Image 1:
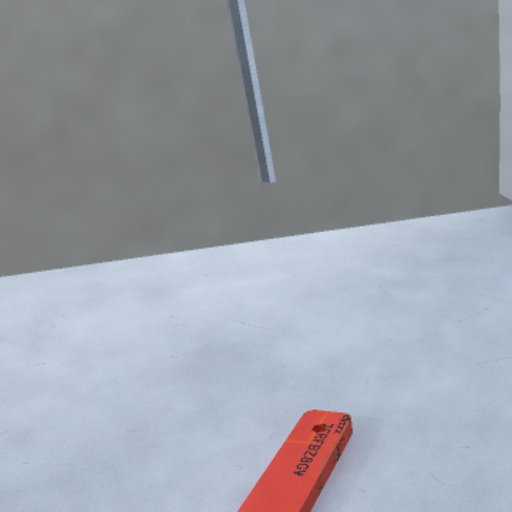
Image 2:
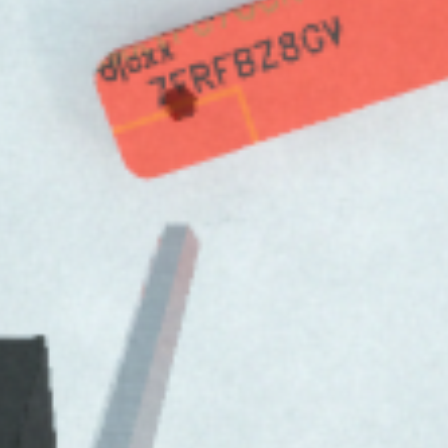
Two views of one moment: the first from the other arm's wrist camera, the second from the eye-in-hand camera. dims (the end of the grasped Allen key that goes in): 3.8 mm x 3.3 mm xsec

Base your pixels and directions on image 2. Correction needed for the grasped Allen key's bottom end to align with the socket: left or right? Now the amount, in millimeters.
Left, 5.4 mm
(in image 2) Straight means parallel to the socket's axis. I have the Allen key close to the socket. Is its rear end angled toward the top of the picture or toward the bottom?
Bottom
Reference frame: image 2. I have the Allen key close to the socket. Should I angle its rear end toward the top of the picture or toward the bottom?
Top
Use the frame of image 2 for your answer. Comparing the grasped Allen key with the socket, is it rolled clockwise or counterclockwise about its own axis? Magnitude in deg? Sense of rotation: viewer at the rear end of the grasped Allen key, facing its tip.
Unclear from this view: somewhere between 36° clockwise and 5° clockwise. I'd look again from closer, or from another side.
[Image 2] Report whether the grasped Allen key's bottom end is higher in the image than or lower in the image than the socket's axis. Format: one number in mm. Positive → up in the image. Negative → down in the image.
-0.1
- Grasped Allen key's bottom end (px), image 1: x=268, y=181
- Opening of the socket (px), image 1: x=319, y=428
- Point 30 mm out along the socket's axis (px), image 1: x=307, y=346
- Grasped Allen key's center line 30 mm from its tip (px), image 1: x=243, y=48
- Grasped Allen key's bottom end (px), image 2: x=178, y=243
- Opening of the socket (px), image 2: x=179, y=103
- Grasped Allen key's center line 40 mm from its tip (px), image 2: x=132, y=405
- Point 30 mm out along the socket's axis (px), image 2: x=161, y=142
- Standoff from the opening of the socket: 79.9 mm
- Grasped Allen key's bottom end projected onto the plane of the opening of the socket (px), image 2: x=222, y=104
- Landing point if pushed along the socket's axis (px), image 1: x=307, y=437
